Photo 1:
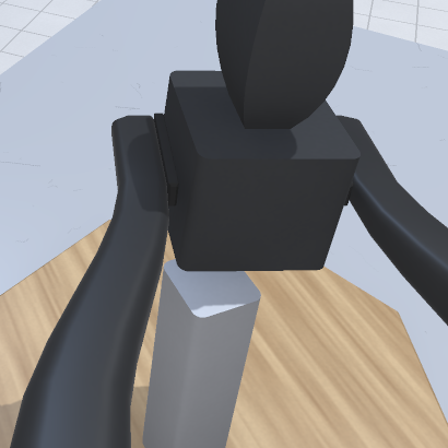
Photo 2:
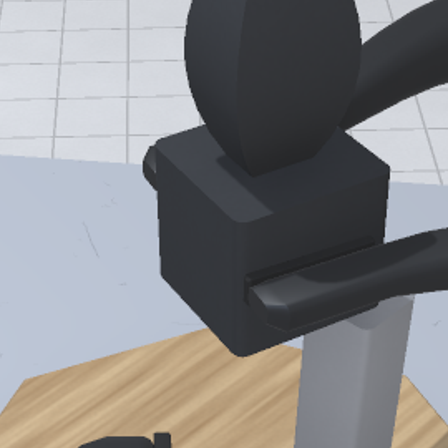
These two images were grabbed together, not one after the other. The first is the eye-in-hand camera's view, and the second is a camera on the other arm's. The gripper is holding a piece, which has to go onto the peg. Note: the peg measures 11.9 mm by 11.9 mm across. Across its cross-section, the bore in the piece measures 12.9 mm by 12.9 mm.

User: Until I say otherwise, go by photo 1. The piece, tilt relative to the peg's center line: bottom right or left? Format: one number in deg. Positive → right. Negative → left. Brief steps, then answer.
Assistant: Bottom at (233, 219)
30 mm back along its center line: (267, 70)
If it were straight, that would be at (261, 72)
The difference has a component of 6.0 px right
At about 6.94 px/mm, that's 6.0 / 6.94 = 0.9 mm
Its top leans asin(0.9 / 30) = 2° that way, so its bottom points left
Final answer: -2
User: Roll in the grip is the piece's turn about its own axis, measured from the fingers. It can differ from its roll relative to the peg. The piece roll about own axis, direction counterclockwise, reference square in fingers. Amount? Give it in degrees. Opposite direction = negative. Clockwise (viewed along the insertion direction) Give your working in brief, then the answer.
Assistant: Across its bottom, its midline runs from (164, 220) to (301, 219)
Square in the fingers, that would run from (164, 217) to (302, 221)
So it's rolled about 3° counterclockwise
Final answer: +3
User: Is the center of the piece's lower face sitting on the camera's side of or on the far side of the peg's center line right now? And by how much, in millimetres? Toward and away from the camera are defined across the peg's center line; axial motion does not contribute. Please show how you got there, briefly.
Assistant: Photo 1: bottom at (233, 219), peg at (211, 280)
Photo 2: bottom at (267, 289), peg at (360, 295)
Let g be the gap along the axis, d the offset away from photo 1's camera, and s the offset to the right in photo 1
s ≈ 1.7 mm
In photo 1 it looks 10.7 mm out along the axis: 0.68 g + 0.73 d - 0.01 s = 10.7
In photo 2 it looks -0.6 mm out along the axis: 0.78 g - 0.19 d + 0.6 s = -0.6
Solving: g = 1.2 mm, d = 13.5 mm
Final answer: Far side, 13.5 mm
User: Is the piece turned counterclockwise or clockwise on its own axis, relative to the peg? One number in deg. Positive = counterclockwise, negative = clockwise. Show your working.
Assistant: Across its bottom, its midline runs from (164, 220) to (301, 219)
Matched to the peg, that would run from (171, 235) to (291, 205)
So it's rolled about 17° clockwise
Final answer: -17
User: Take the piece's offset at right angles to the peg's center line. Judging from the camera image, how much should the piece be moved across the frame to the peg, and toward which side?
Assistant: 1.7 mm toward the left
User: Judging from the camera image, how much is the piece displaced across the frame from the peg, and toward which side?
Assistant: 1.7 mm toward the right
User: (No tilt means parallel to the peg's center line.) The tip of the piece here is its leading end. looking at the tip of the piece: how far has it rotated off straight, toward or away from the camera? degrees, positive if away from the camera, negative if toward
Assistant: -2°
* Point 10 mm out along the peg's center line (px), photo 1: (219, 234)
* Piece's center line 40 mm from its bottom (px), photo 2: (271, 38)
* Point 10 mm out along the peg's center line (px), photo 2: (367, 240)
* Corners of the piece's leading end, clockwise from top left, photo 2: (156, 272), (292, 224), (383, 306), (238, 361)
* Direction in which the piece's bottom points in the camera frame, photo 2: [0.07, 0.76, 0.65]
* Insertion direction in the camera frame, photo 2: [0.04, 0.74, 0.67]
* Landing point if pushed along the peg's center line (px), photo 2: (266, 295)
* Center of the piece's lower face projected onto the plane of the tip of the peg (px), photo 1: (232, 224)
